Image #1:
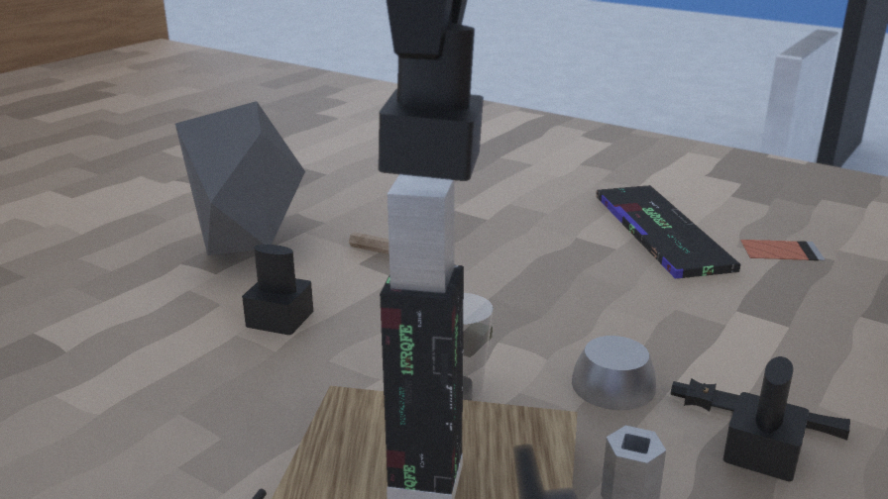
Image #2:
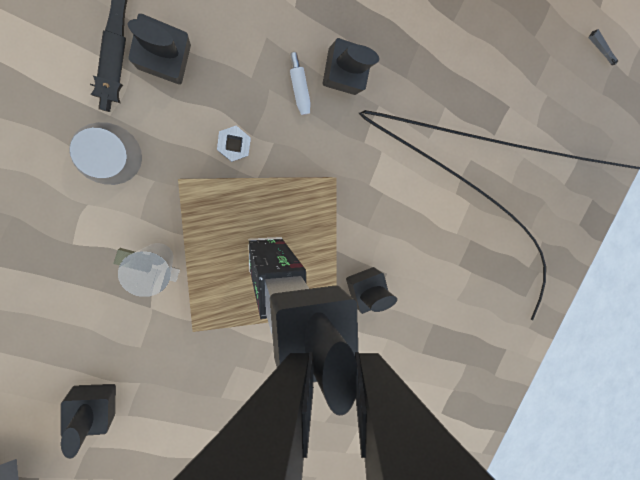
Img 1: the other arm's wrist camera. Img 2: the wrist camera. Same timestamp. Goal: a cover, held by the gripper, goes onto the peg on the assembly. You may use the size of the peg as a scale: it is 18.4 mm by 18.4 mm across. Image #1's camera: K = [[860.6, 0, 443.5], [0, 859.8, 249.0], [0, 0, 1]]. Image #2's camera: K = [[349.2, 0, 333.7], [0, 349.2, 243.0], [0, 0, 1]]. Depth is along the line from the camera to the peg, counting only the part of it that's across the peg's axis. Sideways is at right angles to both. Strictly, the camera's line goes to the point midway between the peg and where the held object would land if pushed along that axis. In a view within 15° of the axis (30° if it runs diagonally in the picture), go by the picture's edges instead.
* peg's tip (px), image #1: (421, 185)
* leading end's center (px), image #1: (430, 161)
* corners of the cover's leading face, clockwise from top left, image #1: (395, 142), (480, 150), (469, 182), (376, 172)
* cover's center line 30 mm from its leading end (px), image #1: (434, 66)
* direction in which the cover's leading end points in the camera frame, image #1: [-0.05, 0.89, 0.45]
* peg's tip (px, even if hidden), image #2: (295, 322)
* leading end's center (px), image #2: (307, 323)
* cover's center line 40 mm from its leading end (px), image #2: (338, 375)
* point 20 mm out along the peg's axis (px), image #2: (305, 345)
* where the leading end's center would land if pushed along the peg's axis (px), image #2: (303, 313)
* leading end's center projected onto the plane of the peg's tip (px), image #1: (430, 189)
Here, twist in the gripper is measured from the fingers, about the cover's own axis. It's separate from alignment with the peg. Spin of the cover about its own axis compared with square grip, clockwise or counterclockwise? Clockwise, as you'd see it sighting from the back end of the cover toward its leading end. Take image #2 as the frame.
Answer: counterclockwise
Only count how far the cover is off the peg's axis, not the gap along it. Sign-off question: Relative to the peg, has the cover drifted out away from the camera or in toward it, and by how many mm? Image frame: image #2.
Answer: In toward the camera, 2 mm
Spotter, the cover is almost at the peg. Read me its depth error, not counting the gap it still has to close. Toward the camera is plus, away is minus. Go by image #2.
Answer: +2 mm
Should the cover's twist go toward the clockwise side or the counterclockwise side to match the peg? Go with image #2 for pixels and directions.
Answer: clockwise
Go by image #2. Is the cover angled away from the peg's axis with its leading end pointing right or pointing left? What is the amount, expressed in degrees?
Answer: left, 1 deg
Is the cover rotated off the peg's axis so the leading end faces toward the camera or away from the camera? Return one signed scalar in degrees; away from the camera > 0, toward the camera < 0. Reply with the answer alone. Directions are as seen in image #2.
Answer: 3
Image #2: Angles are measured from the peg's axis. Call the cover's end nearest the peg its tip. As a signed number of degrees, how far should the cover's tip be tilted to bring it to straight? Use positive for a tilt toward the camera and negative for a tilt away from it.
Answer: +3°
